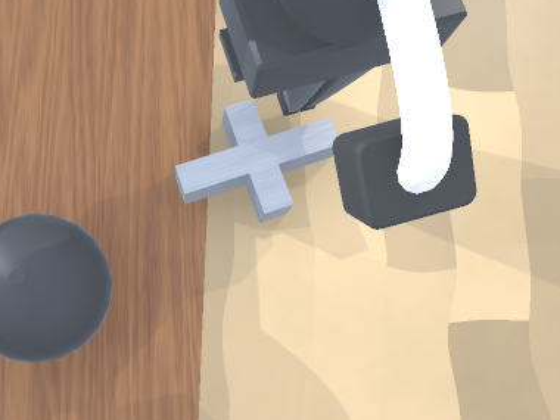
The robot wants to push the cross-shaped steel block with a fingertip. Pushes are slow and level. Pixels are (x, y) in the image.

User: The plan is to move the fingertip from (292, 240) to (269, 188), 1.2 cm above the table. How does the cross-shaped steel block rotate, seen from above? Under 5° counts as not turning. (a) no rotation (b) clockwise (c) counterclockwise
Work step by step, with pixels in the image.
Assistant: In the image, it goes mostly up.
The center of mass is at (256, 161).
The push's line passes through the center of mass.
Pushing up, through the center of mass, slides it with almost no turn.
Answer: a
